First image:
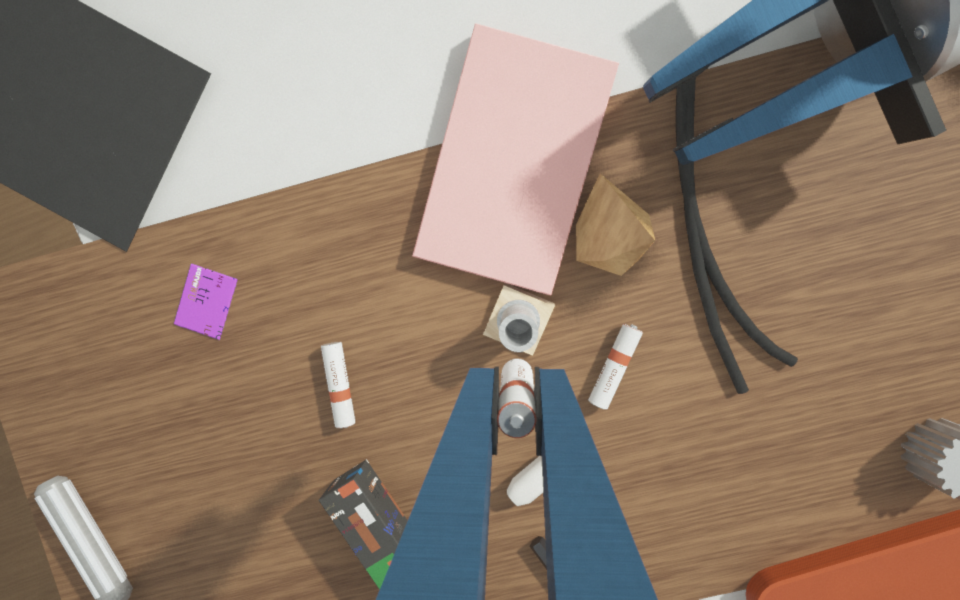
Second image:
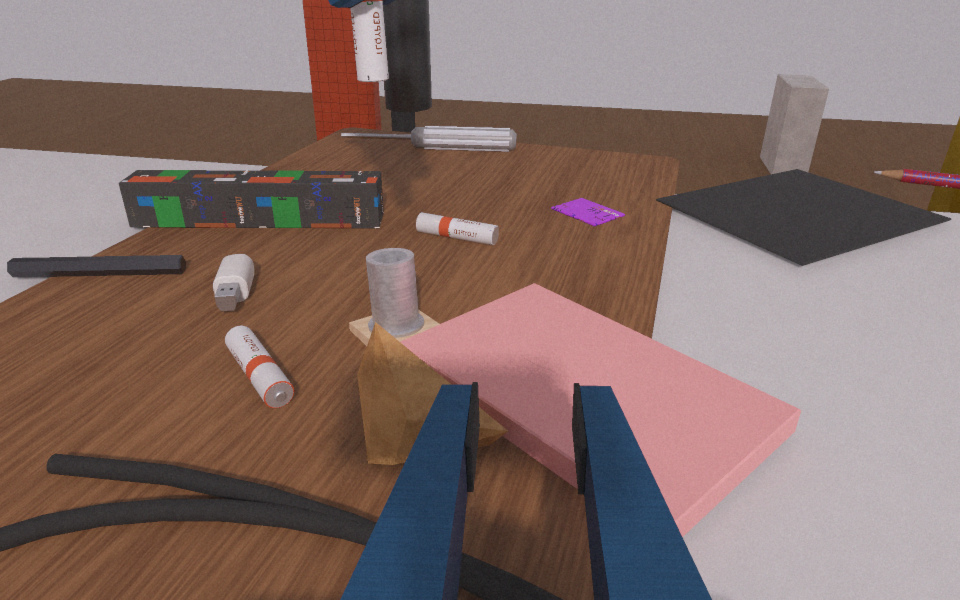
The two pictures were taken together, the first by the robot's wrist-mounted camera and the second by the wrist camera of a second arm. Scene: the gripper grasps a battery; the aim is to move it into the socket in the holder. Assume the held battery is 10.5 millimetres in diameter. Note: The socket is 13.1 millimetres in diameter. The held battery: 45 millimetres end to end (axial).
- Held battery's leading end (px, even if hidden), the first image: (516, 373)
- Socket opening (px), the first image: (518, 332)
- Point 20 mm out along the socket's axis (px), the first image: (518, 342)
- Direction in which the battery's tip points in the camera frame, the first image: [0.07, -0.15, 0.99]
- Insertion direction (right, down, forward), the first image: [0.07, -0.15, 0.99]
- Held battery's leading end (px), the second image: (373, 80)
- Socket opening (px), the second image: (389, 256)
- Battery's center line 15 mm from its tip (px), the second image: (369, 32)
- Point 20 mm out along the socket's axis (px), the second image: (385, 205)
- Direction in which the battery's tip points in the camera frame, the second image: [0.03, 0.90, 0.43]
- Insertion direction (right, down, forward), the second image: [0.03, 0.90, 0.43]
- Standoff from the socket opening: 64.1 mm
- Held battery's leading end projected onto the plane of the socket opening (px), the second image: (390, 255)
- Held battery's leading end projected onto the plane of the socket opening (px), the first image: (516, 333)
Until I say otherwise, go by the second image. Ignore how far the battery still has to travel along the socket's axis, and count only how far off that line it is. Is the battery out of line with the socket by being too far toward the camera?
No
